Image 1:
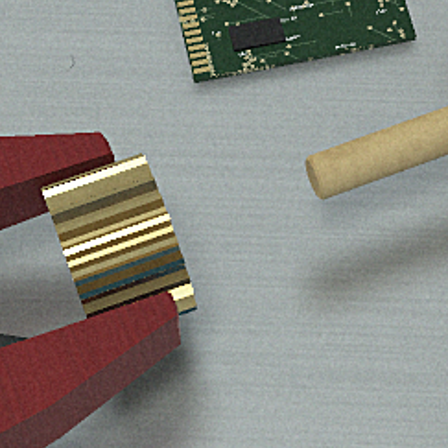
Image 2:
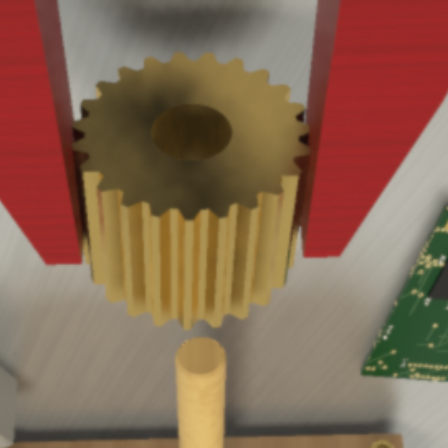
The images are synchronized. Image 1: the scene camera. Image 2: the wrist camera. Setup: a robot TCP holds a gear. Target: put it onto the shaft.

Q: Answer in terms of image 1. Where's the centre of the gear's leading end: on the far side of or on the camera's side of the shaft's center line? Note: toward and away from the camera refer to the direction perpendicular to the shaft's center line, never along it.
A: camera's side
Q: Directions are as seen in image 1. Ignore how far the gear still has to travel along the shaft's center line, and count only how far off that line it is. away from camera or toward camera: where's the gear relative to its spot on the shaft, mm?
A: toward camera, 3.1 mm
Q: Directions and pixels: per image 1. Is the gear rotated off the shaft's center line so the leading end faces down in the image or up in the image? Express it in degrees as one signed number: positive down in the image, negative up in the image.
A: 0
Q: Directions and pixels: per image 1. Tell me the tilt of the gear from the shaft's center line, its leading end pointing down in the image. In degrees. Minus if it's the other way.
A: 0
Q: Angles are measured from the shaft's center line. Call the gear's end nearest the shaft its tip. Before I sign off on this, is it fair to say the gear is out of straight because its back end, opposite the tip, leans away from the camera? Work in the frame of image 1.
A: Yes
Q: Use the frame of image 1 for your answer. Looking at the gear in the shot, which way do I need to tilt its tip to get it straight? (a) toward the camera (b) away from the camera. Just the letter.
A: b
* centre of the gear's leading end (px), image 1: (168, 231)
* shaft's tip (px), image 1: (313, 178)
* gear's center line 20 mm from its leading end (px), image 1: (69, 266)
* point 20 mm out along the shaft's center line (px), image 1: (217, 213)
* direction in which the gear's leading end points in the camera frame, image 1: [0.94, -0.33, 0.09]
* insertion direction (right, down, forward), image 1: [0.93, -0.33, 0.14]
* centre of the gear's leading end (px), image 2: (189, 246)
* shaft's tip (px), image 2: (200, 355)
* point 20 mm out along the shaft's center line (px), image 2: (199, 279)
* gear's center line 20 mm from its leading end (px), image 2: (191, 132)
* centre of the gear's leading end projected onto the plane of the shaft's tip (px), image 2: (192, 368)
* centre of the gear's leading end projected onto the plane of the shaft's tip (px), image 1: (316, 178)
